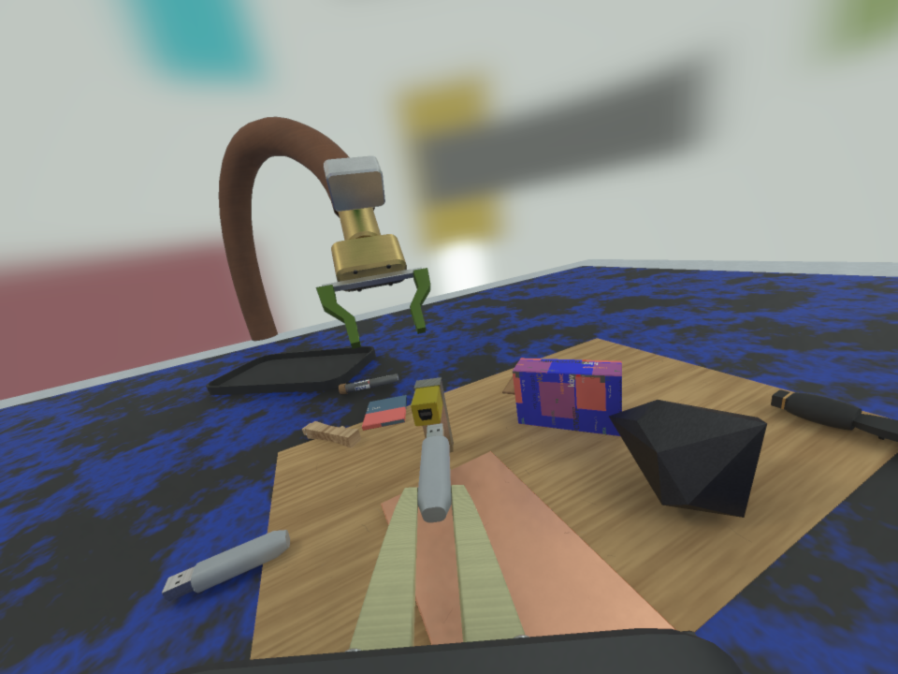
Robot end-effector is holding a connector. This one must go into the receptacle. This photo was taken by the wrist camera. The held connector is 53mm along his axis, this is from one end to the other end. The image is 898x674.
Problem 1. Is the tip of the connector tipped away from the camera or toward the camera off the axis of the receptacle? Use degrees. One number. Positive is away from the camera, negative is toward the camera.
1

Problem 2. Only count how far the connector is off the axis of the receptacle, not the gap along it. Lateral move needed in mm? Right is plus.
-7 mm

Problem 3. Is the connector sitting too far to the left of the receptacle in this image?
No

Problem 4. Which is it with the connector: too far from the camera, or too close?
Too close to the camera, 6 mm.

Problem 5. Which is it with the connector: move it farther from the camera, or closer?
Move it farther from the camera, 6 mm.

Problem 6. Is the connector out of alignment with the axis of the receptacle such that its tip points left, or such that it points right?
Left

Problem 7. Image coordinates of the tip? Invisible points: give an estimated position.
(436, 430)

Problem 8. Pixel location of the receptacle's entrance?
(425, 414)

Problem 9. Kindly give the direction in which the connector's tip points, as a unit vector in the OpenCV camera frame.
[-0.02, -0.30, 0.95]

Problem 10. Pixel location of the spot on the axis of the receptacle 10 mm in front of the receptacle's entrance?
(423, 424)

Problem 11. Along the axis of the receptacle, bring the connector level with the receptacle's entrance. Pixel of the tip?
(439, 407)

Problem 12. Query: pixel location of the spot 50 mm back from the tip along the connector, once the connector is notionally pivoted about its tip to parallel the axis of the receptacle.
(424, 508)

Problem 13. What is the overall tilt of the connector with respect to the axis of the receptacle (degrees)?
4°

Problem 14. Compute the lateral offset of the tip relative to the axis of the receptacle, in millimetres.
10 mm
